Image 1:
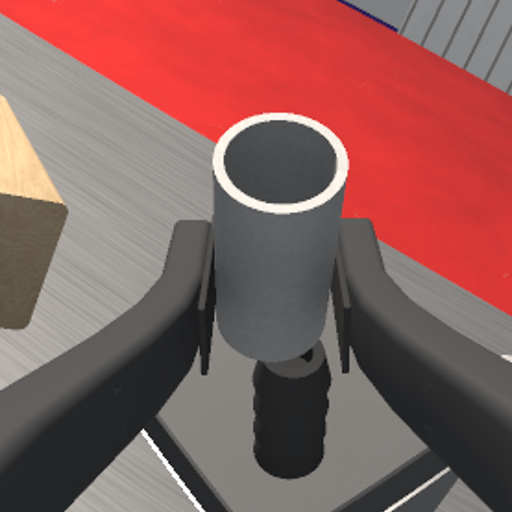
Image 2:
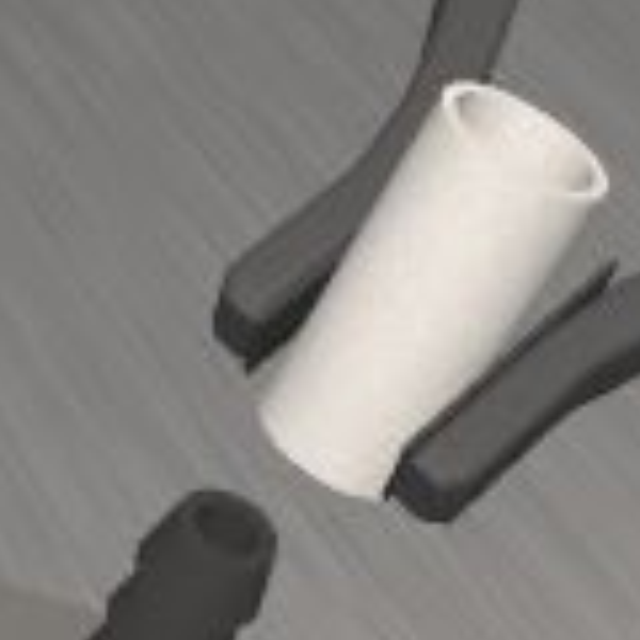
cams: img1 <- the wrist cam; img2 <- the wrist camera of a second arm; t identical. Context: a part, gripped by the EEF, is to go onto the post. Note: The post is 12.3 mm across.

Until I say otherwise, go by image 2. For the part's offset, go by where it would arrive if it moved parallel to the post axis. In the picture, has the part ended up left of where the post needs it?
No
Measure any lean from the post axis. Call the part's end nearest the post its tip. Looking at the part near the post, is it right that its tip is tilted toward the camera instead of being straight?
Yes
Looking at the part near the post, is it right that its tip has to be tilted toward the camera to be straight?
No
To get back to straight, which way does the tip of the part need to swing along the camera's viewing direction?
Away from the camera
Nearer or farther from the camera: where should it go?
nearer
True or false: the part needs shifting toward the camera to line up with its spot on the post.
True
